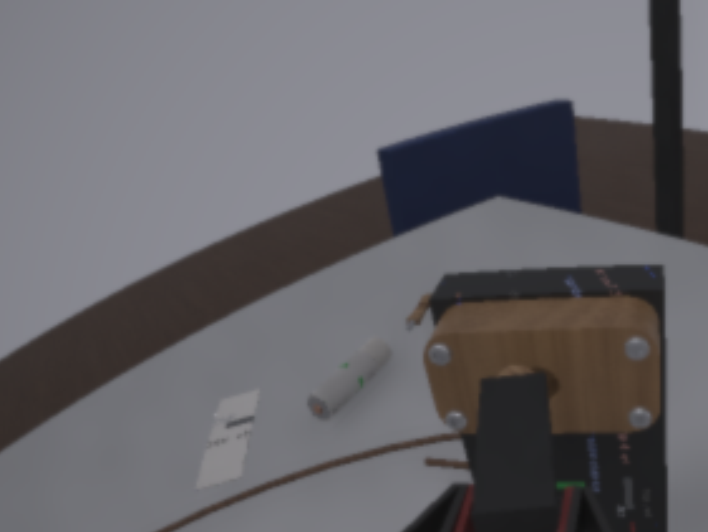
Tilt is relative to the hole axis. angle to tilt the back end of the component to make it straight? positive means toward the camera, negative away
-3.9°
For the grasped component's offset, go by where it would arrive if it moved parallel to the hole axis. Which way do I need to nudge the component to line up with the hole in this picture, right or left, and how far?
Right, 5 mm
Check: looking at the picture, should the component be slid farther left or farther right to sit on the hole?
Farther right
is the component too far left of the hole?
yes
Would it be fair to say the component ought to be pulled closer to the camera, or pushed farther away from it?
pushed
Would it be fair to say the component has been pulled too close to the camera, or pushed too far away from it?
pulled
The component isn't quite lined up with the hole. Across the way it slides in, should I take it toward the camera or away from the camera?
away
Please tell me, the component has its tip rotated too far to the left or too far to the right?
Too far to the left.
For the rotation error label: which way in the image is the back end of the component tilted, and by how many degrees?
Right, 9.6°
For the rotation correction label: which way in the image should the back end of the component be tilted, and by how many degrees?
Left, 9.6°
